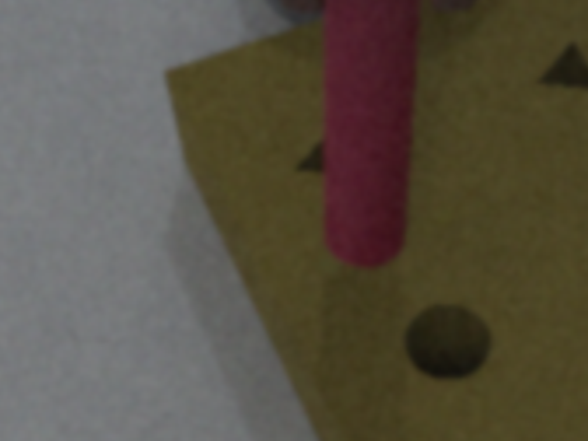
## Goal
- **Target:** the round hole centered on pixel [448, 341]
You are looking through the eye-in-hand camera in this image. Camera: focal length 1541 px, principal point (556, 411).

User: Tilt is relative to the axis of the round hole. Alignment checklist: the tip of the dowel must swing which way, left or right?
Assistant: right

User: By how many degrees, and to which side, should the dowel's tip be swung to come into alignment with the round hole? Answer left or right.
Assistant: 3 degrees, right

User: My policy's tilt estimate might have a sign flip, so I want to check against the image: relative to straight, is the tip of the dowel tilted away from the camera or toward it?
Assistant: The tip is tilted toward the camera.

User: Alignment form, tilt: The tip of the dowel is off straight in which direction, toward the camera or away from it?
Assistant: The tip is off straight by 9° toward the camera.

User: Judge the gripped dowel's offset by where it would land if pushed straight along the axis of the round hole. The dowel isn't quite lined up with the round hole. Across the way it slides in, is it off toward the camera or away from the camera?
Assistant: away

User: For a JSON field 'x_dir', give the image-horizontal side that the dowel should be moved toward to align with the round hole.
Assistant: right

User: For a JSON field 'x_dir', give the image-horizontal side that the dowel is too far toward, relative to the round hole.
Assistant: left

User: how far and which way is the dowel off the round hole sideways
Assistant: 9.8 mm left
